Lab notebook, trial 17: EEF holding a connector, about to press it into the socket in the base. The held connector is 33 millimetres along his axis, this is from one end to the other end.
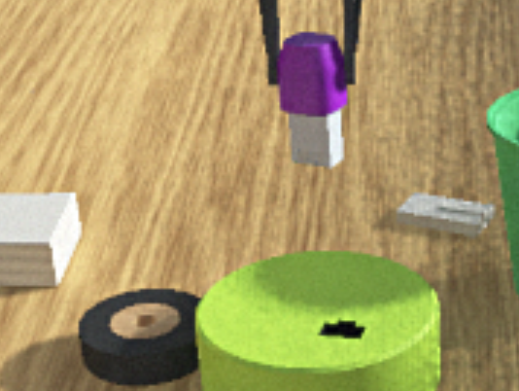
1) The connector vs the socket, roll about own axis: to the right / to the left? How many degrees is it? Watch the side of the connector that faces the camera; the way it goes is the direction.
Unclear from this view: somewhere between 29° left and 2° right. A closer look or another angle would help.
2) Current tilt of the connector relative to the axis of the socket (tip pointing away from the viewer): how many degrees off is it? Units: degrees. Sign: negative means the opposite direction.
-3
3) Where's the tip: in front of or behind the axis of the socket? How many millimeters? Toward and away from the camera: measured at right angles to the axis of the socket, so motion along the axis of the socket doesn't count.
Behind, 1 mm
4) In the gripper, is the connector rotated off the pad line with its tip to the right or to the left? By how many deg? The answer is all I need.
Right, 1°
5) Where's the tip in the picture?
x=317, y=161
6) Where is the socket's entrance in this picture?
x=342, y=330
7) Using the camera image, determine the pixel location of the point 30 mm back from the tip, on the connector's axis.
x=310, y=49
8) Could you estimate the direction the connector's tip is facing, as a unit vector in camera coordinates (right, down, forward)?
[0.04, 0.88, 0.47]
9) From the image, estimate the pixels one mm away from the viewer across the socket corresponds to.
1.8
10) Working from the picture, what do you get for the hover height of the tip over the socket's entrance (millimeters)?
51 mm
